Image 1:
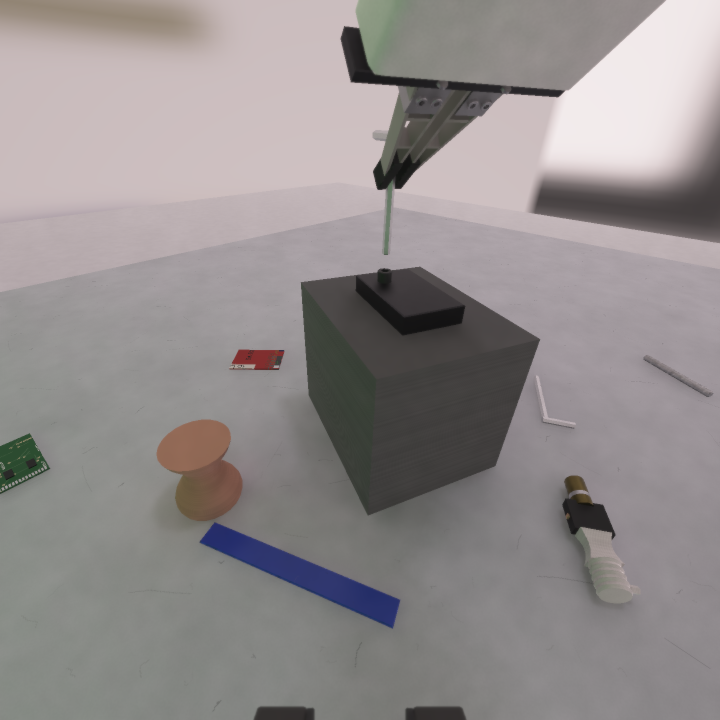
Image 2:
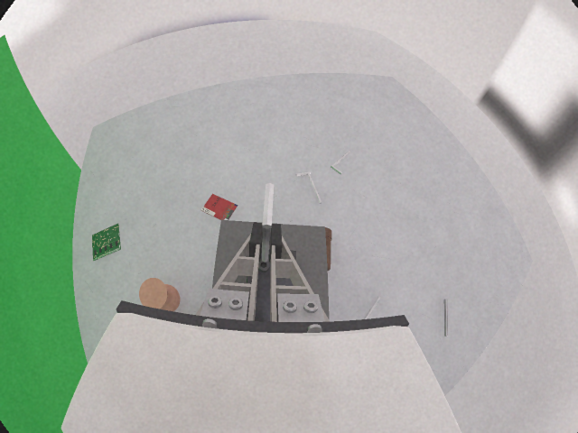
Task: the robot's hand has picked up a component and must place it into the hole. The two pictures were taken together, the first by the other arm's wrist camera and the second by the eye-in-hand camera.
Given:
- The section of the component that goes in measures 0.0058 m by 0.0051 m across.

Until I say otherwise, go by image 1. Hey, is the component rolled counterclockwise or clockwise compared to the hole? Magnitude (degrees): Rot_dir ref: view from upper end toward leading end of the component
Can't tell exactly from this view: probably between 16° clockwise and 22° counterclockwise. A closer look or another angle would help.
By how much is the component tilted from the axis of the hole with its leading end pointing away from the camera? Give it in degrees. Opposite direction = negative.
0
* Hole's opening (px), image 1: (385, 270)
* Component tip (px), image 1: (385, 254)
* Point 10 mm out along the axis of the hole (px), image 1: (385, 257)
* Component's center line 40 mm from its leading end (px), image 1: (389, 194)
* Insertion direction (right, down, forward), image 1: [-0.02, 0.83, 0.55]
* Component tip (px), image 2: (264, 259)
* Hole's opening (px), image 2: (263, 264)
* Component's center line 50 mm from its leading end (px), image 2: (266, 237)
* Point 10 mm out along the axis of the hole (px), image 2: (263, 261)
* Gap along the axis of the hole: 11.7 mm
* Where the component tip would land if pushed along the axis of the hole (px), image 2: (264, 262)
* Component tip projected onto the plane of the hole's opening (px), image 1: (384, 269)
